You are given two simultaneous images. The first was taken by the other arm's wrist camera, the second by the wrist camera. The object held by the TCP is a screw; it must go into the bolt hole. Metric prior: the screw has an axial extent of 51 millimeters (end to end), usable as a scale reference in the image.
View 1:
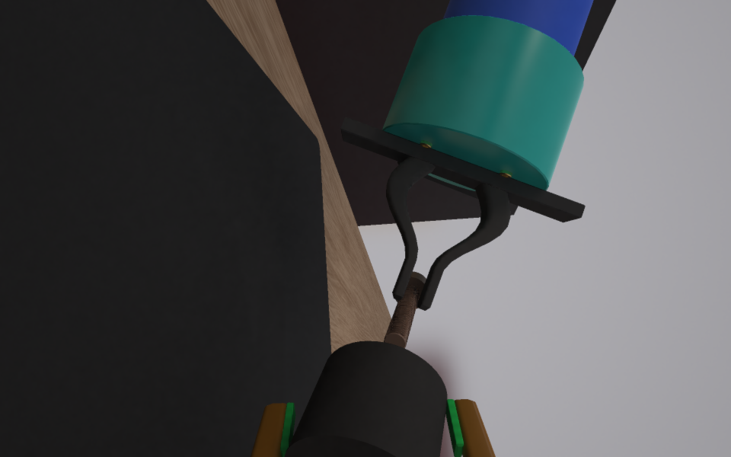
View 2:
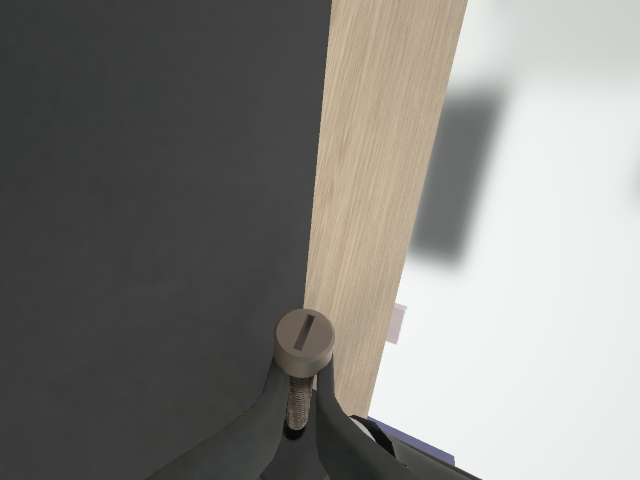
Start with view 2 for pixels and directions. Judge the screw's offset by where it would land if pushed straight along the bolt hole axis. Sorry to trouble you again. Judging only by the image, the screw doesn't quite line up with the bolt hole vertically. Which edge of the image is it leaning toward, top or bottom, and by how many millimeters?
Top, 1 mm
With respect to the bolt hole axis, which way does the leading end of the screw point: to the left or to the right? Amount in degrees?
left, 3°
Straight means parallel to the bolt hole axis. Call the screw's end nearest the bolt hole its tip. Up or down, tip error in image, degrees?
Down 16°
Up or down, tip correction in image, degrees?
Up 16°
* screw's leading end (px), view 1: [394, 343]
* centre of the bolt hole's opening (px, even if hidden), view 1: [375, 387]
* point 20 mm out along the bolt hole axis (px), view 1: [390, 340]
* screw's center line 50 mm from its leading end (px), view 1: [412, 287]
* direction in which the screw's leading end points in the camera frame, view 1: [-0.22, 0.26, -0.94]
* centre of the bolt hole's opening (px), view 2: [293, 426]
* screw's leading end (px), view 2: [296, 417]
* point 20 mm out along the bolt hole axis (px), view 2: [290, 422]
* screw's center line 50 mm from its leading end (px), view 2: [304, 334]
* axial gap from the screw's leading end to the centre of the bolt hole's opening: 21 mm
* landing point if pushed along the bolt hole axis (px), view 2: [298, 422]
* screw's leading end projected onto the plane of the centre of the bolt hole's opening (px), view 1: [380, 392]
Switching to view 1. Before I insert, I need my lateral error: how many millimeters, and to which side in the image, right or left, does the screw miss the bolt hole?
2 mm, right
